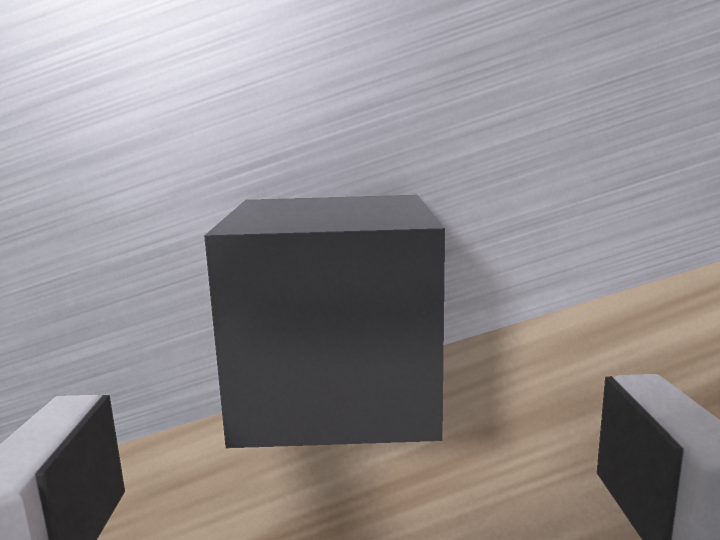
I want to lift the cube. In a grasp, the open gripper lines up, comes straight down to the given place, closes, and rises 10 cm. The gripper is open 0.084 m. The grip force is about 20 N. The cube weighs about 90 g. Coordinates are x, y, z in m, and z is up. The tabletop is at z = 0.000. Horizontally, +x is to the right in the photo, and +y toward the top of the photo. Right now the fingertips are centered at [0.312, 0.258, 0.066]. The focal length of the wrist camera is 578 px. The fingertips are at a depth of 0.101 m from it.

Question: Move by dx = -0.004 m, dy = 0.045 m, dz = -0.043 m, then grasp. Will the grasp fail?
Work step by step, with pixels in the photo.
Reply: Open fingertips: [154, 158] and [525, 146]
Their height above the table: 0.023 m
Way in: clear.
Between the pads: nothing. They close 0.004 m to the side of it.
Answer: Yes

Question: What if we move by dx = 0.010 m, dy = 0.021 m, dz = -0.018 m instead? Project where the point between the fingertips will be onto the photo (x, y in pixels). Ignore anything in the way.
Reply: [411, 287]
